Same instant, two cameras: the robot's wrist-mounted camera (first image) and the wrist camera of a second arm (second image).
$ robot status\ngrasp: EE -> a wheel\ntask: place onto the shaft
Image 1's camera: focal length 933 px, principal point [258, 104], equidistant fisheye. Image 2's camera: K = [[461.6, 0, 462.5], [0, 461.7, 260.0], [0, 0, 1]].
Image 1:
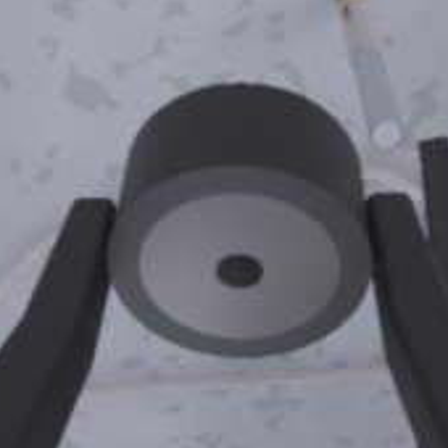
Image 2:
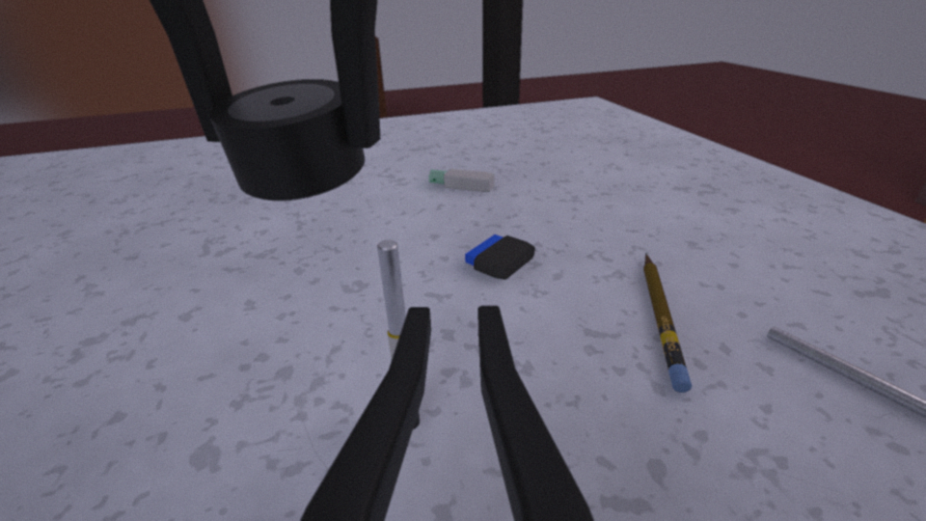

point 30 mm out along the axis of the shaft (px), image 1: [409, 226]
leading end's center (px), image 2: [303, 170]
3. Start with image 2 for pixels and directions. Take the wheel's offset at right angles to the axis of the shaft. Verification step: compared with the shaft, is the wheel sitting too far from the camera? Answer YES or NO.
YES
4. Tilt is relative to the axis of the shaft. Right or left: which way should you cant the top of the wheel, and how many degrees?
Right, 4 degrees
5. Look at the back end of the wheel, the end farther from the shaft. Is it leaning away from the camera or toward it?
Toward it
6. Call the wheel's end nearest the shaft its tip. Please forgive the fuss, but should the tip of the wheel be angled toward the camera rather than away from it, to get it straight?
Yes
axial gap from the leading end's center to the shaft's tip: 0.0212 m
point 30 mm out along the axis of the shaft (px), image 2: [375, 149]
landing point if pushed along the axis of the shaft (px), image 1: [245, 119]
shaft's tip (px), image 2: [387, 243]
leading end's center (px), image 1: [243, 179]
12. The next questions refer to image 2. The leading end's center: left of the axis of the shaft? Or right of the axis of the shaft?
left
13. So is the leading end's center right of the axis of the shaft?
no
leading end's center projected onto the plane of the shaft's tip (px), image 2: [317, 231]
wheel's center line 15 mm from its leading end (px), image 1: [240, 243]
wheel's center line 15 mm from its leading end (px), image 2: [288, 122]
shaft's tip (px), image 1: [386, 135]
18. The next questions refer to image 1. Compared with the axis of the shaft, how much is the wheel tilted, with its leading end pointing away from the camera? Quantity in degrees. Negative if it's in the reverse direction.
-7
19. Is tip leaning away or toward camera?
toward
